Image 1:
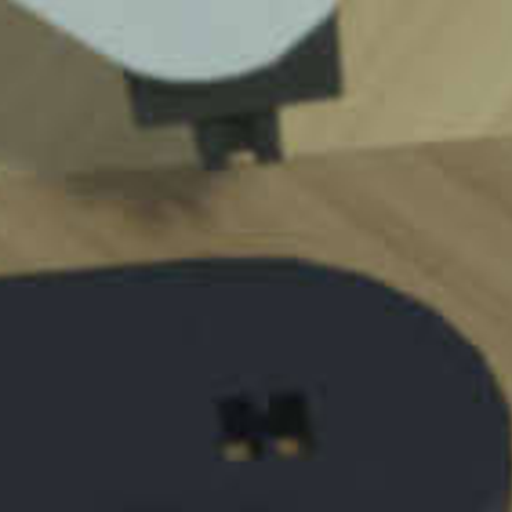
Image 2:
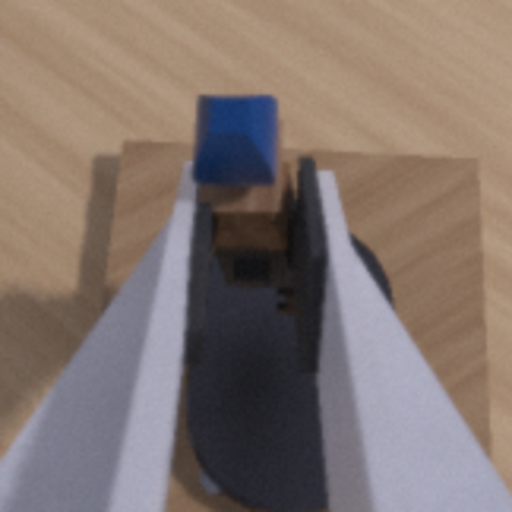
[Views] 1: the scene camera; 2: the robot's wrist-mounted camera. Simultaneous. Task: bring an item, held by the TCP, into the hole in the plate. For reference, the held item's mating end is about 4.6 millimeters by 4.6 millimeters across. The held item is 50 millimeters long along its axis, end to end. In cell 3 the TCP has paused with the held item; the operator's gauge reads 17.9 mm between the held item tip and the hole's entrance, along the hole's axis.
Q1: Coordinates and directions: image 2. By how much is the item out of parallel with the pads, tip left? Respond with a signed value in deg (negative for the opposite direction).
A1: -8
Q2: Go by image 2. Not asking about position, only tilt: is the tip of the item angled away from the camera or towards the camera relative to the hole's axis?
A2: away
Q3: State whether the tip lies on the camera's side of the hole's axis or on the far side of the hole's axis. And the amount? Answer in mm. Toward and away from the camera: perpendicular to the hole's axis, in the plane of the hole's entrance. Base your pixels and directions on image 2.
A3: 1.3 mm to the camera's side
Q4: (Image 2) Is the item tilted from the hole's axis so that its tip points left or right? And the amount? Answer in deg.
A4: 5° right
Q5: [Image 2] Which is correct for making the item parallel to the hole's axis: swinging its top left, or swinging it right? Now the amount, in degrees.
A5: 5° right
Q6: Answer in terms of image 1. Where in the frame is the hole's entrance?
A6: (266, 424)
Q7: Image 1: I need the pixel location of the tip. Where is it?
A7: (237, 146)
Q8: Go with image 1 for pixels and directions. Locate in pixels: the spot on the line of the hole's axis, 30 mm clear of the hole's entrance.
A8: (274, 26)
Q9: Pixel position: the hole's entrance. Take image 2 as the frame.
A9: (293, 299)
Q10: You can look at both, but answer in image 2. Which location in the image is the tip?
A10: (265, 259)
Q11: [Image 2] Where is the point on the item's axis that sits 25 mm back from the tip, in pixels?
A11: (249, 197)
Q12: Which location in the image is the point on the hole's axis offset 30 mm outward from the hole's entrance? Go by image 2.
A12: (299, 218)
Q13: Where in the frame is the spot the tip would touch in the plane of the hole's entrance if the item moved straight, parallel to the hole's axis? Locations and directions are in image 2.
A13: (263, 305)
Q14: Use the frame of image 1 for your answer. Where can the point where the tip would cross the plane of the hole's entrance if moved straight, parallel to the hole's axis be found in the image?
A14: (234, 373)
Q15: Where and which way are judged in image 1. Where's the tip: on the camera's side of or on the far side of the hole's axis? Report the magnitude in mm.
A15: 4.4 mm to the far side
